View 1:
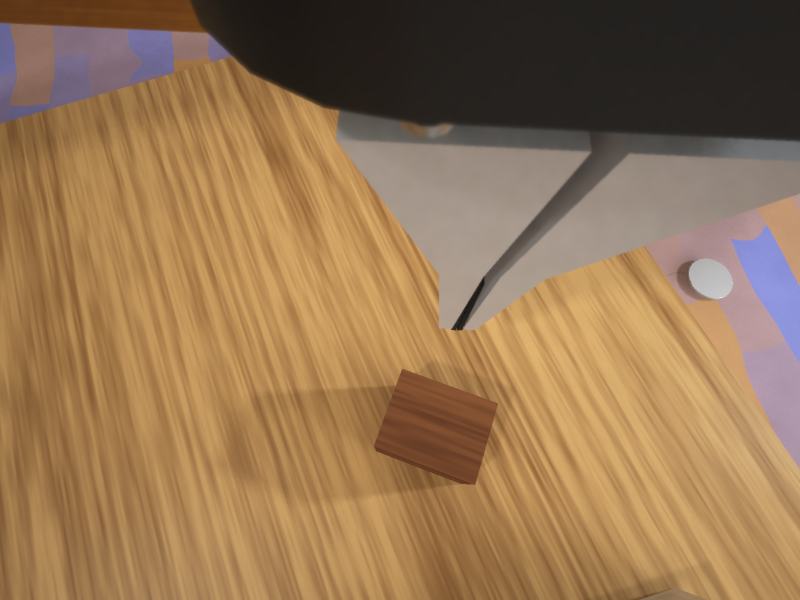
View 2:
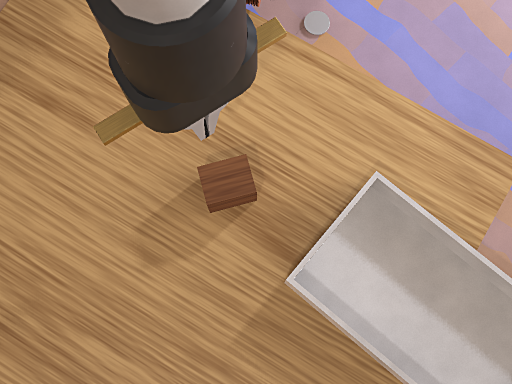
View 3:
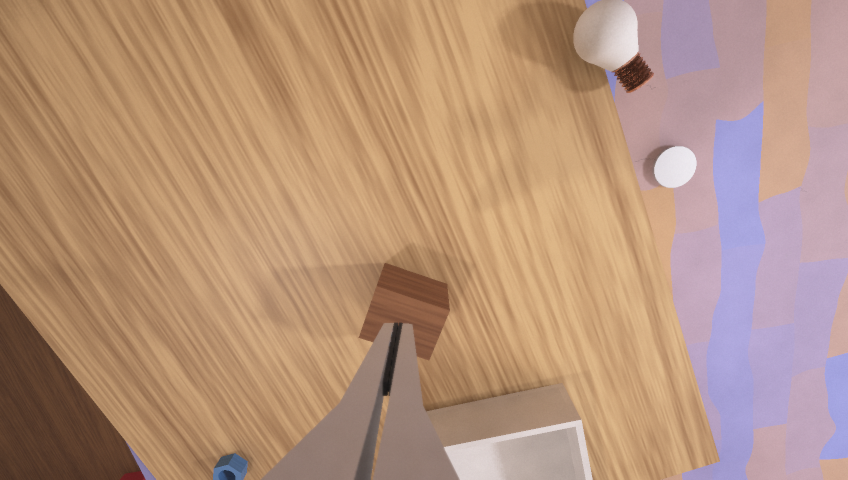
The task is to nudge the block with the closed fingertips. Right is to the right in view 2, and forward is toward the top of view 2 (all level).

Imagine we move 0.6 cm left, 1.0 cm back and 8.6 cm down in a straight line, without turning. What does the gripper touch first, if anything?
The block
